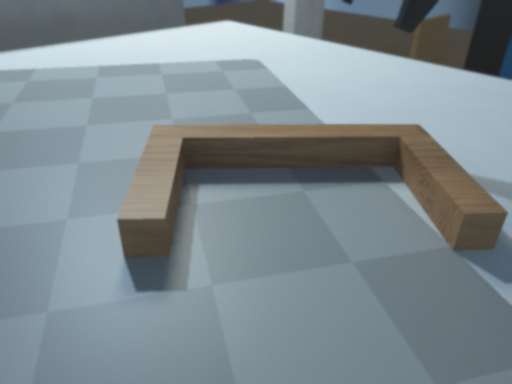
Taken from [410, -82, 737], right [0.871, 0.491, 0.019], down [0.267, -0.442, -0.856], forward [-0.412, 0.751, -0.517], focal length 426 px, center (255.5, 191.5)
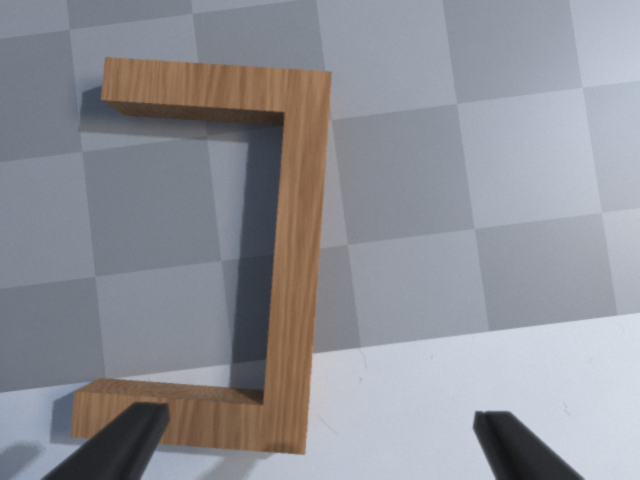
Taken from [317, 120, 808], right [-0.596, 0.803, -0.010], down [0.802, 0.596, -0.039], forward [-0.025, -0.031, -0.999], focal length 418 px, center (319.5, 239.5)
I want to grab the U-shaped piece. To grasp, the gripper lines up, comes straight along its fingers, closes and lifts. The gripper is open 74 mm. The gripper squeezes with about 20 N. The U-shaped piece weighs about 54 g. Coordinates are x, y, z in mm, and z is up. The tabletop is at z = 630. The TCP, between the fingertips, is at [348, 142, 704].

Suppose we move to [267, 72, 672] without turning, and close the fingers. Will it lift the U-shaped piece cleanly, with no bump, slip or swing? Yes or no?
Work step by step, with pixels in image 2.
Open fingertips: [185, 46] and [408, 49]
Their height above the table: 42 mm
Way in: clear.
Between the pads: nothing. They close 68 mm to the side of it.
Answer: No
